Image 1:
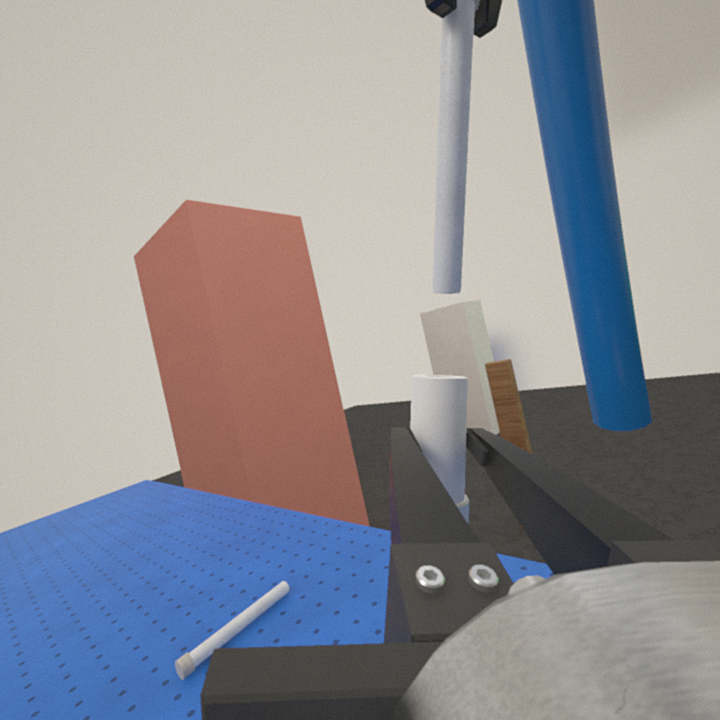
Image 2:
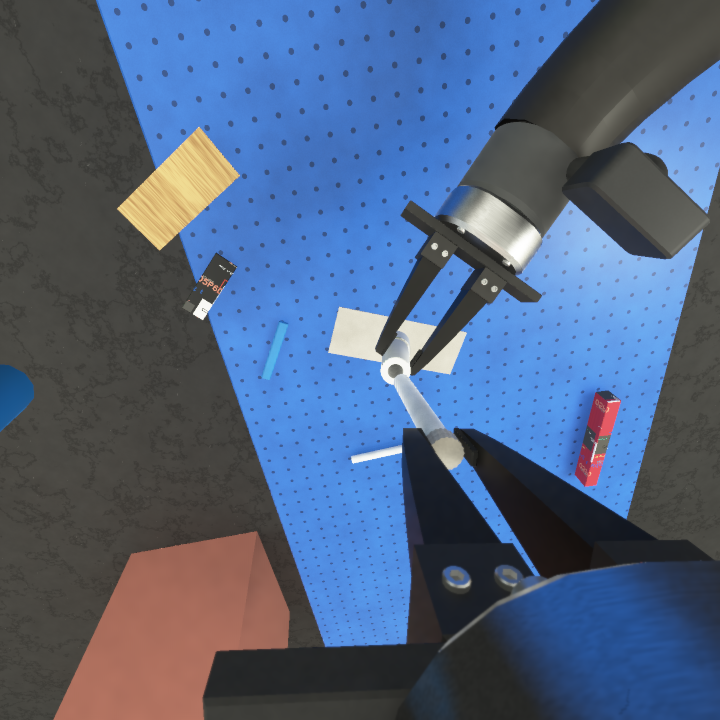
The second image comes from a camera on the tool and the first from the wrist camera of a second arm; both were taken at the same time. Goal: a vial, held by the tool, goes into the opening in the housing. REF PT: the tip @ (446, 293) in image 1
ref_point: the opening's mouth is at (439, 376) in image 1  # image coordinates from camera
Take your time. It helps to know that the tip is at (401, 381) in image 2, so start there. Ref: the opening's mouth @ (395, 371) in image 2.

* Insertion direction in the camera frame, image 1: [-0.03, 1.00, -0.01]
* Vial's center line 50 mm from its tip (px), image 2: (420, 412)
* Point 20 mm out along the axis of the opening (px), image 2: (395, 383)
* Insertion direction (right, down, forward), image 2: [0.11, -0.31, 0.94]
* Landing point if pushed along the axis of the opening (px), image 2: (401, 364)
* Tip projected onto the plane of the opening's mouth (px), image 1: (444, 377)
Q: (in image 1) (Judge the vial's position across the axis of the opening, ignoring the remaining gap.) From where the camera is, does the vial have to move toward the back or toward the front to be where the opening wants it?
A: back
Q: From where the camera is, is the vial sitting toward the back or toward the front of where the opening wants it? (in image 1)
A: front
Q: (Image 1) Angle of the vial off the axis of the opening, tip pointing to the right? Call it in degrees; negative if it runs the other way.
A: -1
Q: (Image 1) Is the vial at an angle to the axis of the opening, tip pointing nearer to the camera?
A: No
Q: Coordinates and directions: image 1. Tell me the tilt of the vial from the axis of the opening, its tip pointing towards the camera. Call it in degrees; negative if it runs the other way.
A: -11
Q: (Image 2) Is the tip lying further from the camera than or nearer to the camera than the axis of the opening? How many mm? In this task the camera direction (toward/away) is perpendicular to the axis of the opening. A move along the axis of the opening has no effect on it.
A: Nearer, 4 mm
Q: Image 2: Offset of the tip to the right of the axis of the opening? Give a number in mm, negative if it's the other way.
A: 3
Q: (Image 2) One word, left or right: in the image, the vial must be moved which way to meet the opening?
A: left
